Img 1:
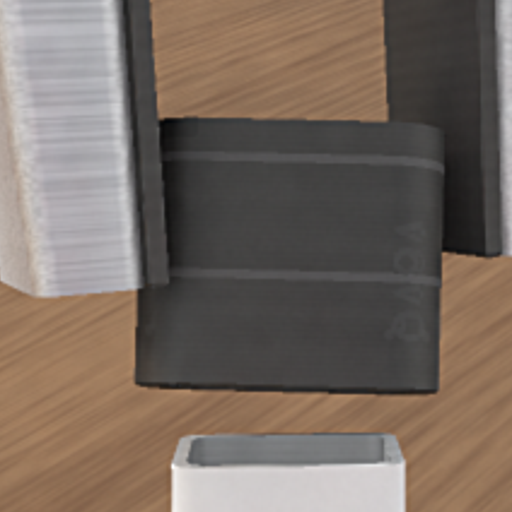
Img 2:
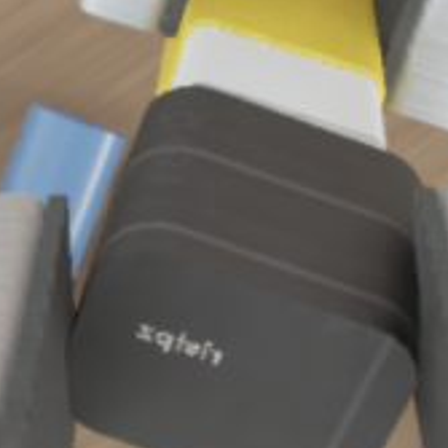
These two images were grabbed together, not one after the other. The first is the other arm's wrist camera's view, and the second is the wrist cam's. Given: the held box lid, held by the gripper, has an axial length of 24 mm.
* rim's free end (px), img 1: (287,449)
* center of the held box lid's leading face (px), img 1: (287,390)
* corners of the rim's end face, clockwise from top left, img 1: (181,434), (394,432), (406,465), (170,468)
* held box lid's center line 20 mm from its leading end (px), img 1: (292,184)
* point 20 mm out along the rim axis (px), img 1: (285,243)
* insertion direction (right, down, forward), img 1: [0.01, 0.99, 0.17]
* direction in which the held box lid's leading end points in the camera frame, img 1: [-0.03, 1.00, -0.03]
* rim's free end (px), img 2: (265,173)
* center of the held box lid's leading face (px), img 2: (264,201)
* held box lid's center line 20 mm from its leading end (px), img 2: (238,348)
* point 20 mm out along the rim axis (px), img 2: (262,279)
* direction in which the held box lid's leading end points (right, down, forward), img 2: [0.13, -0.45, 0.88]
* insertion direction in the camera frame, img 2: [0.03, -0.29, 0.96]
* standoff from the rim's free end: 5.8 mm
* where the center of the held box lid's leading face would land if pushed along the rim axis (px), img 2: (265,173)
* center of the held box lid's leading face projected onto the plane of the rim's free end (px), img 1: (287,449)
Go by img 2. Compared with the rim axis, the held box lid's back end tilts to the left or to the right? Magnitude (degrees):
left, 5°
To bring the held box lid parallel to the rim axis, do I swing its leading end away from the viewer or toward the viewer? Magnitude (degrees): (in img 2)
away, 10°
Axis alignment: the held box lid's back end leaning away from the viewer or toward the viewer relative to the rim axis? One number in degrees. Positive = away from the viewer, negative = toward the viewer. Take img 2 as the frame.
10
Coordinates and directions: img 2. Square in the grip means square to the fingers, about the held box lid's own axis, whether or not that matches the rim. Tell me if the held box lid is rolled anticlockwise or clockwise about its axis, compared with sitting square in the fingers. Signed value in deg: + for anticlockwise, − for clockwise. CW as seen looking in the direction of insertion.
-20
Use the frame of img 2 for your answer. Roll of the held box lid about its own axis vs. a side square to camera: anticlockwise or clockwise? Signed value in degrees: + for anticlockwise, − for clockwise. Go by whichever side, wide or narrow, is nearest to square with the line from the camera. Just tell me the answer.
-11
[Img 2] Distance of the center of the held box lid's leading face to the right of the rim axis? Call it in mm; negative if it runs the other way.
0.0
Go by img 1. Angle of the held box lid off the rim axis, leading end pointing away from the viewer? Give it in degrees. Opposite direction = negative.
-11
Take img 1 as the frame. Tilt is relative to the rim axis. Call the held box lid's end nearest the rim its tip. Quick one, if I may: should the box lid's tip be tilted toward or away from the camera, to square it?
Away
